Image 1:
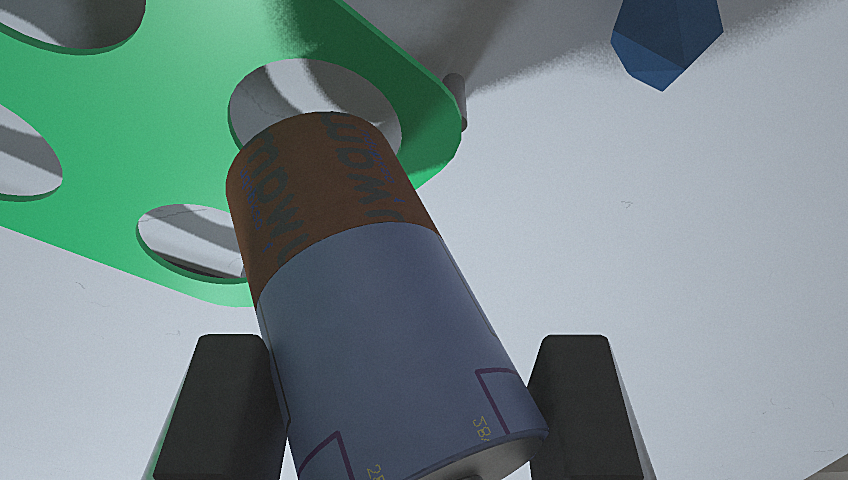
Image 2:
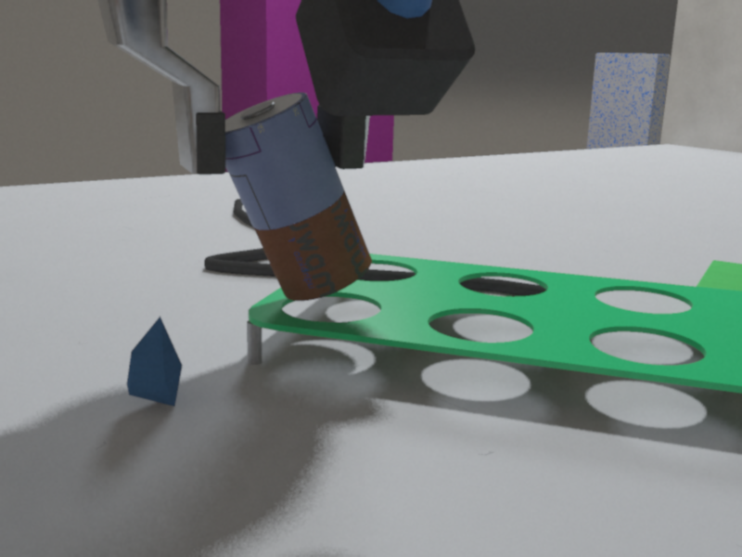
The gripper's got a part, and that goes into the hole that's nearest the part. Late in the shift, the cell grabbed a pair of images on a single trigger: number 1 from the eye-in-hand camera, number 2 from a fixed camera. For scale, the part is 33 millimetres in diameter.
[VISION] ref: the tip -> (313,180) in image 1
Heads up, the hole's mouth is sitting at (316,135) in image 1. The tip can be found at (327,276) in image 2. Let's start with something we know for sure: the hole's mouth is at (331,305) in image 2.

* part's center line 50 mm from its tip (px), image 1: (409,416)
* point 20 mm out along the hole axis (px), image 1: (301,208)
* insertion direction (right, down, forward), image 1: [0.01, -0.79, 0.62]
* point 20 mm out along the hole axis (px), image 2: (332,250)
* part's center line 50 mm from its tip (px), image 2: (271,144)
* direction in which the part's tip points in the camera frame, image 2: [0.34, 0.85, 0.40]
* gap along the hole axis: 10.0 mm
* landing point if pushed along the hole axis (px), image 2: (327,303)
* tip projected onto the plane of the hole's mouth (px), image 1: (320,146)
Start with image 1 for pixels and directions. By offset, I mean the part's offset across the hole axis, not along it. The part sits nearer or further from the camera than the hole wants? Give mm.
Further, 2.8 mm.
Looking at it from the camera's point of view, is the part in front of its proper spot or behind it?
behind
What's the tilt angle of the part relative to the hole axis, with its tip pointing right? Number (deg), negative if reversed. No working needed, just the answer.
-23
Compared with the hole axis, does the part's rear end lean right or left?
right
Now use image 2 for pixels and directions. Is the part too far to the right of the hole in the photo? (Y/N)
N
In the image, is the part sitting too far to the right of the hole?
No
